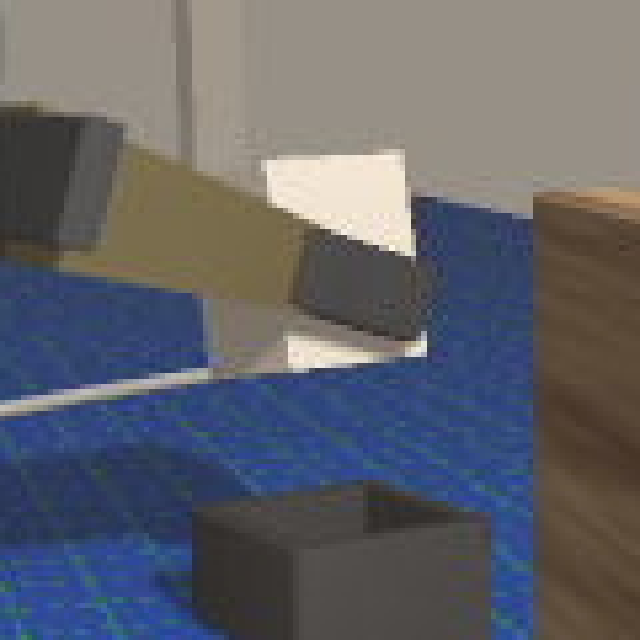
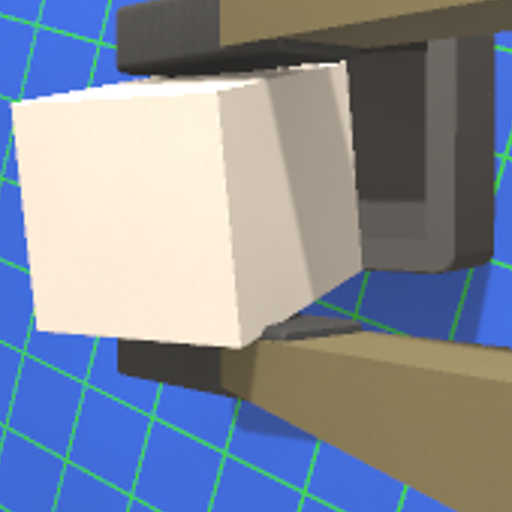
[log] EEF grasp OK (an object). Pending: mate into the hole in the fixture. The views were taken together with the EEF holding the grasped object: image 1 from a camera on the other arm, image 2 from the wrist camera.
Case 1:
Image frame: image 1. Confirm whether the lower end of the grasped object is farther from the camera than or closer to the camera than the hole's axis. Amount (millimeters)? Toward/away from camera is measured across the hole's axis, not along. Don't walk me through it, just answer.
Farther, 4 mm
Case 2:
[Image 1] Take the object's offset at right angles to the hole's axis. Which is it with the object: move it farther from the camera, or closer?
Move it closer to the camera, 4 mm.
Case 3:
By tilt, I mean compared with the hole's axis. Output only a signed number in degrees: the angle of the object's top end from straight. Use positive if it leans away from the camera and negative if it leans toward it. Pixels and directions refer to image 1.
9
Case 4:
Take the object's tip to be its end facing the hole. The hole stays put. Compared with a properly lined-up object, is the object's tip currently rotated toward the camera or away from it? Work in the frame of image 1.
The tip is rotated 9° toward the camera.
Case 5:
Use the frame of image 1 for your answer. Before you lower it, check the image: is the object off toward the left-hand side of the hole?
Yes
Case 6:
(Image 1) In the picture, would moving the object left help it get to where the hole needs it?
No
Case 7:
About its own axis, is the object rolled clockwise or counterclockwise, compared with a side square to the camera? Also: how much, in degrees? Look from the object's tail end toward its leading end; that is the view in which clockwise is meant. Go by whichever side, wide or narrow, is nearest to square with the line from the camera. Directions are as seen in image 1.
Counterclockwise, 32 degrees
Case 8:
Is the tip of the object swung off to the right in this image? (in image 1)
Yes.
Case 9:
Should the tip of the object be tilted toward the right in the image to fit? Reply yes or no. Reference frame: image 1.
no
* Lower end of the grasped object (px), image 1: [317, 367]
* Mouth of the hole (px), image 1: [337, 512]
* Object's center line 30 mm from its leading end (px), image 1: [296, 202]
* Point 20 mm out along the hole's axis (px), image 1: [335, 403]
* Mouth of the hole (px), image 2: [328, 141]
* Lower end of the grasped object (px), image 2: [259, 168]
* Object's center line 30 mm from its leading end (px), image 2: [149, 209]
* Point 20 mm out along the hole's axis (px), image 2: [273, 137]
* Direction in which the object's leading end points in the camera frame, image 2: [0.55, -0.16, 0.82]
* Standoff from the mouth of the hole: 26 mm
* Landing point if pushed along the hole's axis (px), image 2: [333, 170]
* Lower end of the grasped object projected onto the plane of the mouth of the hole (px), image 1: [319, 508]
